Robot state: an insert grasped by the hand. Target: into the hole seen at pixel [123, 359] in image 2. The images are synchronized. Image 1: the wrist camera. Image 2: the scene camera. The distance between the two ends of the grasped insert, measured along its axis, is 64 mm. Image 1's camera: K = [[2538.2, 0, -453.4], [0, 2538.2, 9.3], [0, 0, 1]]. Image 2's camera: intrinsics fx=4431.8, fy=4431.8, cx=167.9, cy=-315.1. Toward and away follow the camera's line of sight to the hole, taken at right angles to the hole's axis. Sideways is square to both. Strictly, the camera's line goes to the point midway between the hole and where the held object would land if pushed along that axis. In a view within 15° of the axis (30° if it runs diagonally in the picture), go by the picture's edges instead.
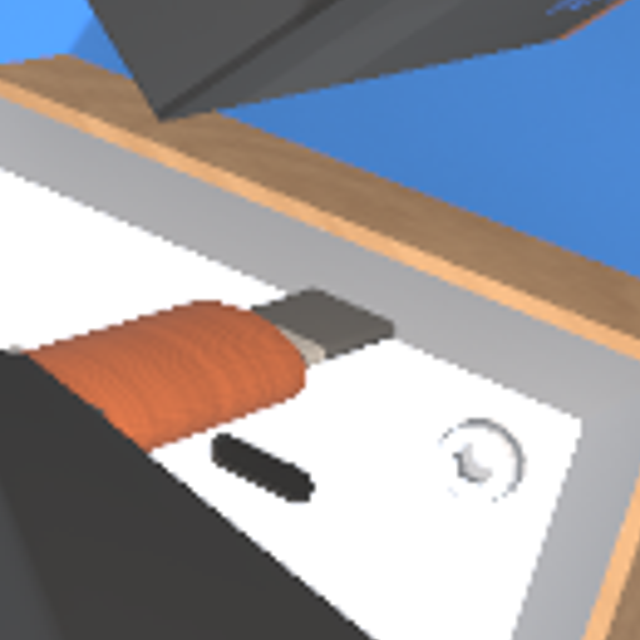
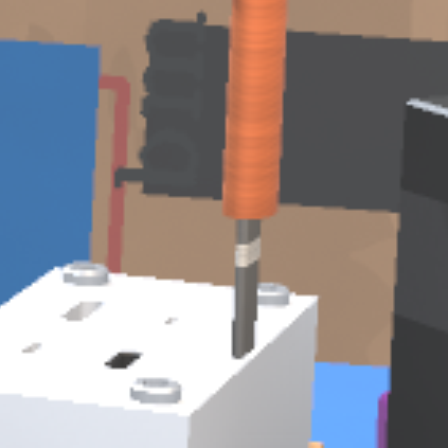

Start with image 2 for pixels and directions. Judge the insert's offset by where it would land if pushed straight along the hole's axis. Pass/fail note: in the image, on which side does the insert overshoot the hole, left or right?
Right

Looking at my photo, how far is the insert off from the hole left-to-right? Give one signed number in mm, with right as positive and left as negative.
+13.9 mm

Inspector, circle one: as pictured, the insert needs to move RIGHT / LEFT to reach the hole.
Left

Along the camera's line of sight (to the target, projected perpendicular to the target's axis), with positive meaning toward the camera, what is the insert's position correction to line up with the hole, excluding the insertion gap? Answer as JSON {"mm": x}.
{"mm": -8.2}

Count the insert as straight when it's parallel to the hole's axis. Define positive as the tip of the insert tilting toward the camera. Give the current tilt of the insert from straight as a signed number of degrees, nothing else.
2.5

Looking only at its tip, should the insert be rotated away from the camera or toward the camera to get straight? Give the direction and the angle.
Away from the camera, 2.5°

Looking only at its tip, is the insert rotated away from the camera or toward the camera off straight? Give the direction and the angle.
Toward the camera, 2.5°
